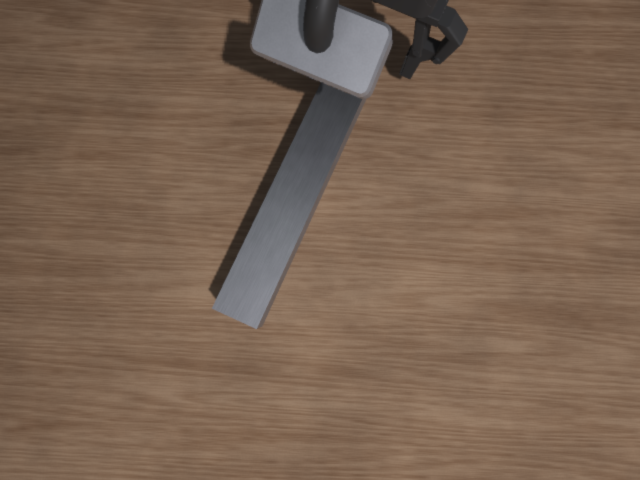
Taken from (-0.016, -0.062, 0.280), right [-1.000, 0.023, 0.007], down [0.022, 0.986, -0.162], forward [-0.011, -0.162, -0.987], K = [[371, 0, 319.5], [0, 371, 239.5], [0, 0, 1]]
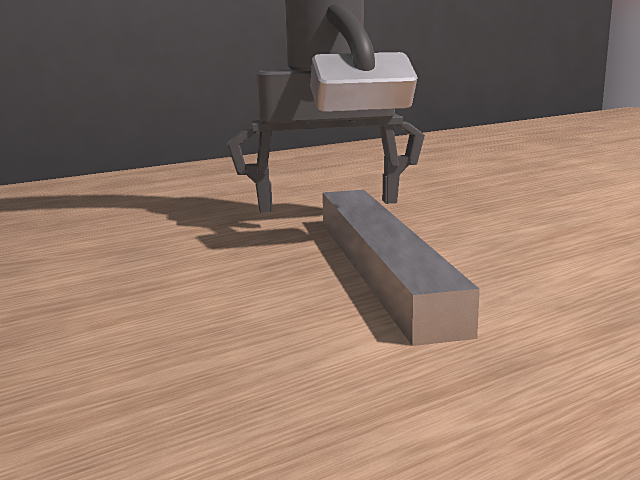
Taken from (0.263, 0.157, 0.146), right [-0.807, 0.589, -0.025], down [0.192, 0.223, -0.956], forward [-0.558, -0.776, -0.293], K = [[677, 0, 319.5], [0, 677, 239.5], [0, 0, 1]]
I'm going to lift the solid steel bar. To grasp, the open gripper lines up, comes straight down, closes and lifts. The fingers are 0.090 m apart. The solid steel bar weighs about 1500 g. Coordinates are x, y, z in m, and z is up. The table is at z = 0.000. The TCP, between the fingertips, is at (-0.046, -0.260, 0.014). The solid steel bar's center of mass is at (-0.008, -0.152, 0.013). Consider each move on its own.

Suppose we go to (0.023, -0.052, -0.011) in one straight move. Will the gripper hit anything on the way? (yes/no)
yes

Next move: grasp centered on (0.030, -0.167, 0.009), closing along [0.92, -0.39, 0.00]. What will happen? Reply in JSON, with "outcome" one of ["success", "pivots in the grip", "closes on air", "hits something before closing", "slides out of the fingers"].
{"outcome": "hits something before closing"}

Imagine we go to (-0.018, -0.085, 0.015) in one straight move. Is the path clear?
No.

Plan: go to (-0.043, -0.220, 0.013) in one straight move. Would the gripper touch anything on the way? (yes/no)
no

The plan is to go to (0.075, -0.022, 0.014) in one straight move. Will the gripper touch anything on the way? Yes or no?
No
